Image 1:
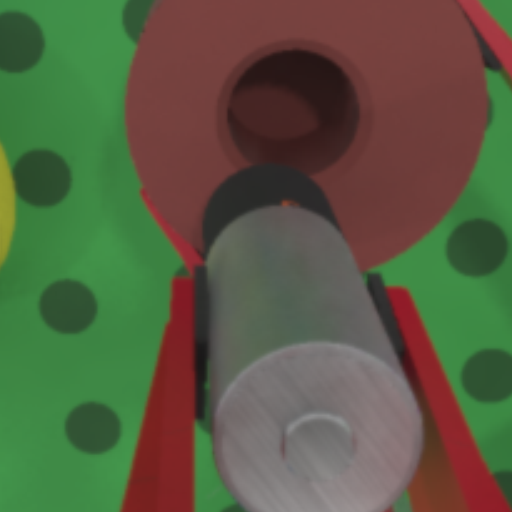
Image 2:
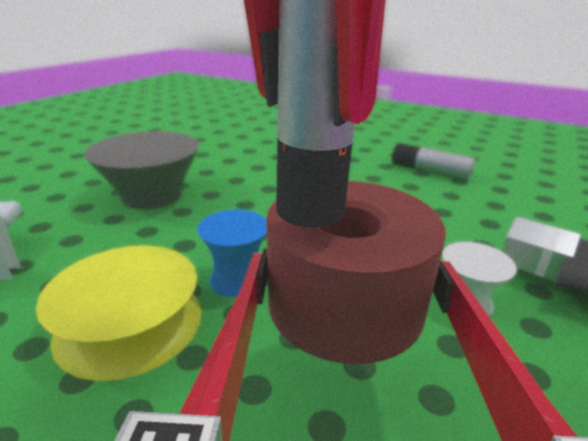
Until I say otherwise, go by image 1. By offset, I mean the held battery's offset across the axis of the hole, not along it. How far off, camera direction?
14.5 mm too far from the camera.
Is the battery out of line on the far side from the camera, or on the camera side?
On the far side from the camera, 14.5 mm.
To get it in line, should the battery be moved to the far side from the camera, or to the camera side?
To the camera side, 14.5 mm.
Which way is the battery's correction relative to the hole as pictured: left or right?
Right
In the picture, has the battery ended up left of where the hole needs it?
Yes
